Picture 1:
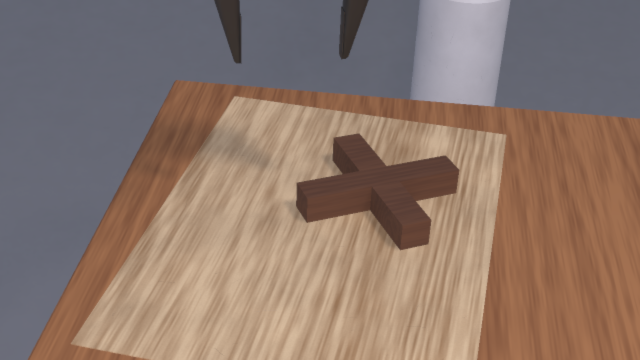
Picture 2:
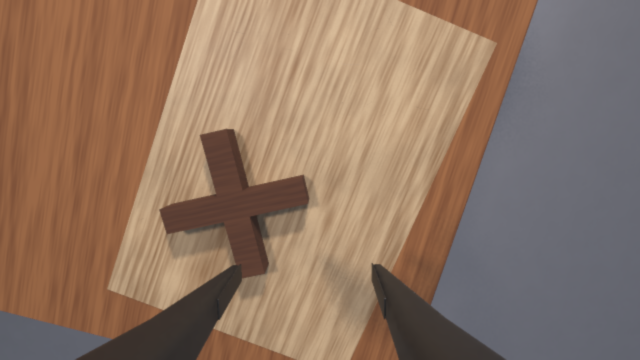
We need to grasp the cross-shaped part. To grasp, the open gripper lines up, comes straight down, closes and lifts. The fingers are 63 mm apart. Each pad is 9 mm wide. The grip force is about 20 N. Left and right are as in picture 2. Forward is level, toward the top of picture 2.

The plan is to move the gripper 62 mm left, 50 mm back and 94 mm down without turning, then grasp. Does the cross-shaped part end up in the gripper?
No

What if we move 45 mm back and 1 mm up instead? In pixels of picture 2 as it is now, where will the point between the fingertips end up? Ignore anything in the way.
(306, 356)

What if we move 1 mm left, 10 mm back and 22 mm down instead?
(306, 270)

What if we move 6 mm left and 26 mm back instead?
(293, 320)

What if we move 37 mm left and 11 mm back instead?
(230, 292)

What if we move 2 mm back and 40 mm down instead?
(310, 246)

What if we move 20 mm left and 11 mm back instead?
(266, 292)

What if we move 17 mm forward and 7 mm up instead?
(305, 243)

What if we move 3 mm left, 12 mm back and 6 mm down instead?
(301, 289)
